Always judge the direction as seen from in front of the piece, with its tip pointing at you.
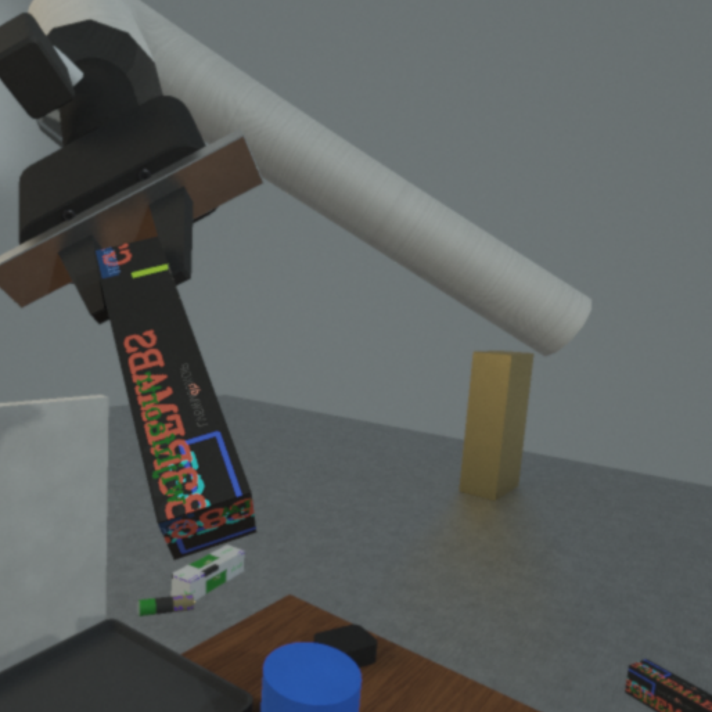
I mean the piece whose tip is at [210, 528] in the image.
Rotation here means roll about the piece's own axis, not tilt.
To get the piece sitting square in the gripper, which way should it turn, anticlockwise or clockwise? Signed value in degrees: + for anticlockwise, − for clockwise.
18

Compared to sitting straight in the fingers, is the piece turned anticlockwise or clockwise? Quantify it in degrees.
Clockwise, 18 degrees
